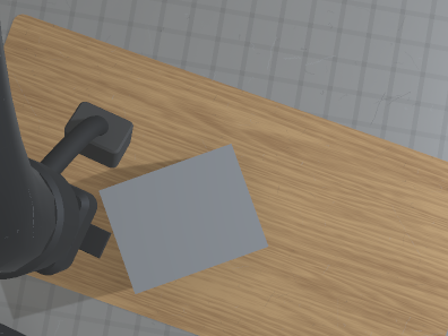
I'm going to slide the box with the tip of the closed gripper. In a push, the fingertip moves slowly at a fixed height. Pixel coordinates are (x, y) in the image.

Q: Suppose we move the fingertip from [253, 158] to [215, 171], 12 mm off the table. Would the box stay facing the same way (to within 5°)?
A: No
